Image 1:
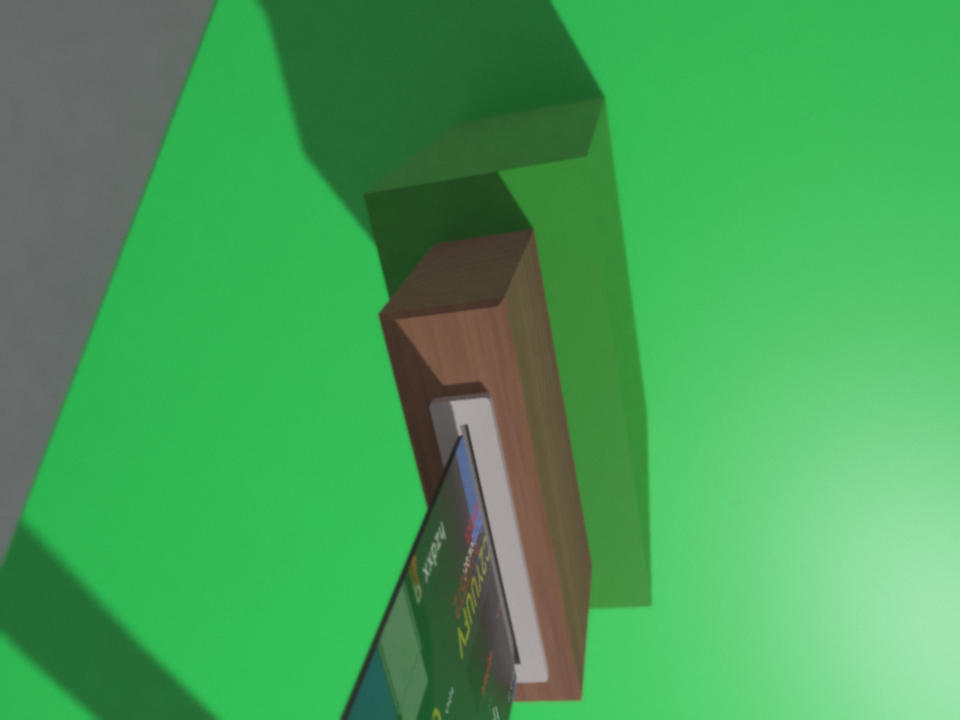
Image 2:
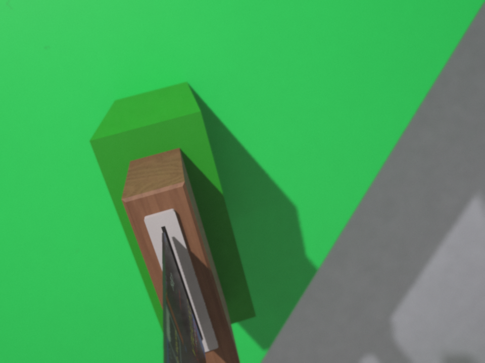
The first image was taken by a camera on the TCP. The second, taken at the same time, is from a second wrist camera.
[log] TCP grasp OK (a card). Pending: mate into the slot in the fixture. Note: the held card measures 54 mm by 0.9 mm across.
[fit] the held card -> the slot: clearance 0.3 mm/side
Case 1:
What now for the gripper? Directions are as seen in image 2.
It's lined up and straight, so guide it straight in.
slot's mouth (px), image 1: (492, 551)
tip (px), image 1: (489, 563)
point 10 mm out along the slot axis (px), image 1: (483, 585)
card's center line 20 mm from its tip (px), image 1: (469, 637)
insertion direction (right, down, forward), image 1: [0.17, -0.40, 0.90]
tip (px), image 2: (184, 294)
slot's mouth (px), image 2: (184, 288)
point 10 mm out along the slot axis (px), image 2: (185, 304)
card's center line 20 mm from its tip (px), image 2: (187, 330)
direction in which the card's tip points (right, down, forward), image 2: [-0.18, -0.35, 0.92]
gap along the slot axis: 4 mm
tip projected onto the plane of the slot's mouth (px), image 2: (184, 288)
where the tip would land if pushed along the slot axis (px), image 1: (492, 551)
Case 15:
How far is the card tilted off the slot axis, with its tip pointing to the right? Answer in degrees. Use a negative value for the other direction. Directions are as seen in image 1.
0
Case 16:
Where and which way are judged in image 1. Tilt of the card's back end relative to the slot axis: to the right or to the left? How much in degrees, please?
0°
